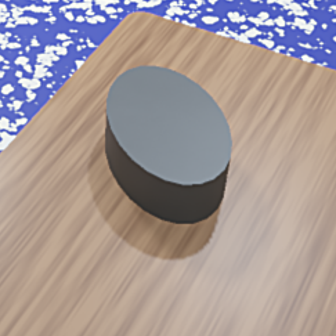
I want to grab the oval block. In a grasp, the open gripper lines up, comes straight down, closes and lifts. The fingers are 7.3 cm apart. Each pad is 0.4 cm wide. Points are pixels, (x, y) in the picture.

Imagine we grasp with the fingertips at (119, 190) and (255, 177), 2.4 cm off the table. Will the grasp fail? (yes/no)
yes
